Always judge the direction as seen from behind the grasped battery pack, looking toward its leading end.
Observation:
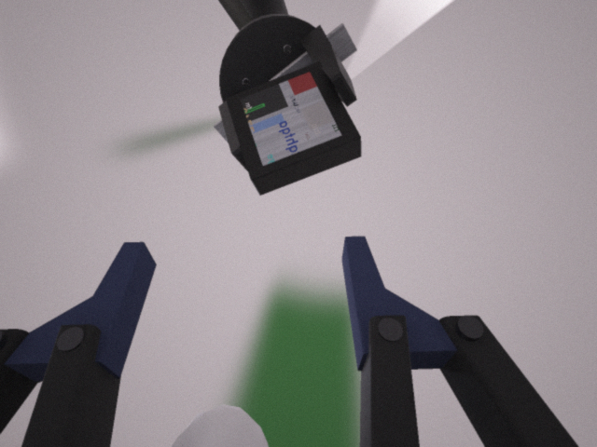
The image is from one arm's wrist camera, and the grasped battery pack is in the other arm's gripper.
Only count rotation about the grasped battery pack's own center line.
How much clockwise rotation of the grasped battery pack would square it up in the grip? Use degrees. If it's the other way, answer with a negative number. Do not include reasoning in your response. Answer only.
17

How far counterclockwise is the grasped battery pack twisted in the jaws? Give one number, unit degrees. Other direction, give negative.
17
